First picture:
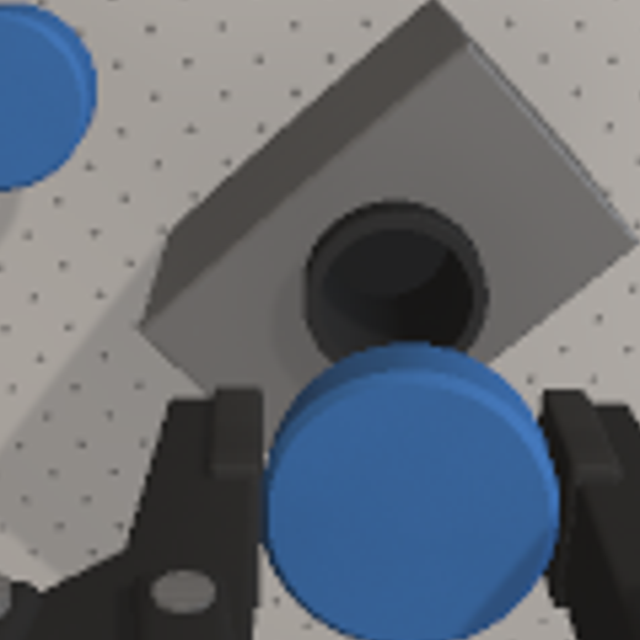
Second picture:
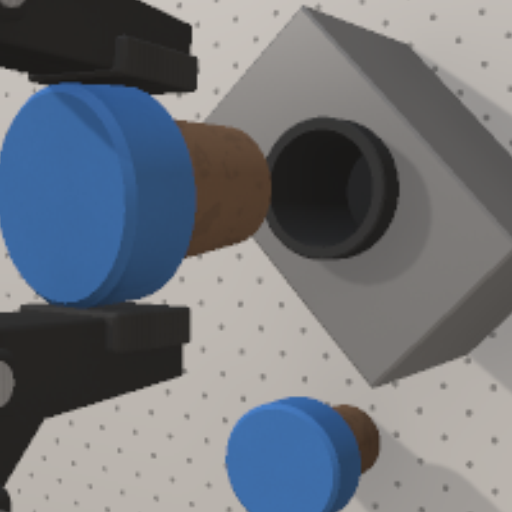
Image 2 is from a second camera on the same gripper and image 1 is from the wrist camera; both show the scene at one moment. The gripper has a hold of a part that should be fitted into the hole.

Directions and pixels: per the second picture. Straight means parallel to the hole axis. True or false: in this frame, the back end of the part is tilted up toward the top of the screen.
False

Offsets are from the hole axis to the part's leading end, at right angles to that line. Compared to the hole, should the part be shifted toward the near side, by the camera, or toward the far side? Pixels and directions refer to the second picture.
Toward the far side, 2.2 mm.

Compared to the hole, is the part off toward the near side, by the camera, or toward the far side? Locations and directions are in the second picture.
Toward the near side, 2.2 mm.

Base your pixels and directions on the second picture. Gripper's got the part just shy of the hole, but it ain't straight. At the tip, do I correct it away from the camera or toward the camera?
Away
